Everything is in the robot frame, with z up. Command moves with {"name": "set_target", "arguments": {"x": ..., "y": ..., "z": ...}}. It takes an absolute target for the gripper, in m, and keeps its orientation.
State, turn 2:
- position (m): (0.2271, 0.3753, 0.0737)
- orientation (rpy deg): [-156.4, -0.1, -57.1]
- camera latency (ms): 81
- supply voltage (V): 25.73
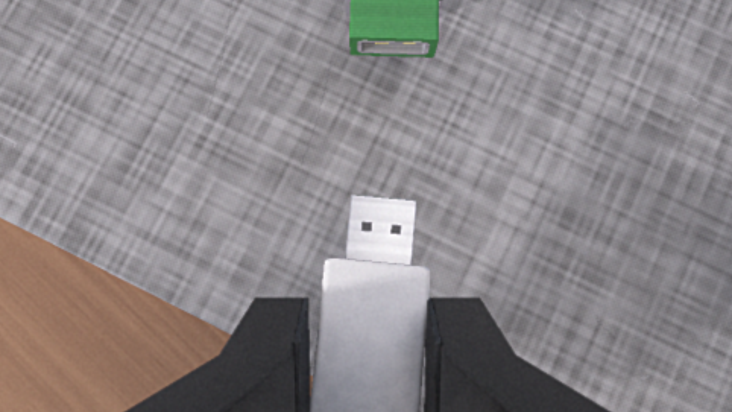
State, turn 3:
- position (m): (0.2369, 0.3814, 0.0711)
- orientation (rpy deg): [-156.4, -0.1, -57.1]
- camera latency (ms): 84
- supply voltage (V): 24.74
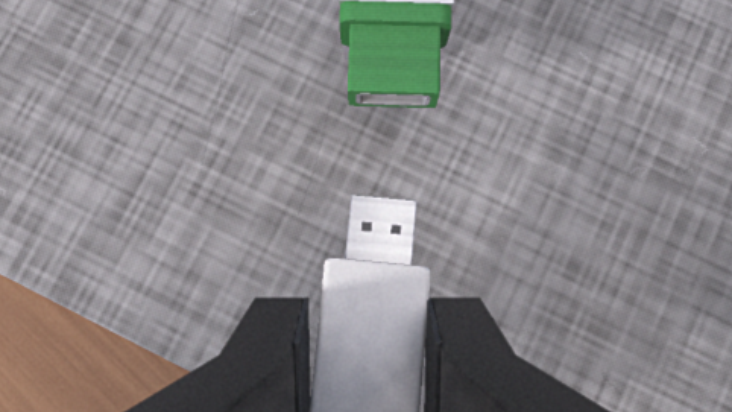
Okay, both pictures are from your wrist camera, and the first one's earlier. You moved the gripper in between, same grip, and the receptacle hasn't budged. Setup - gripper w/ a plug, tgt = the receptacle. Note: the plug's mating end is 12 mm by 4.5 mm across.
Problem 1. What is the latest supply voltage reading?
24.74 V
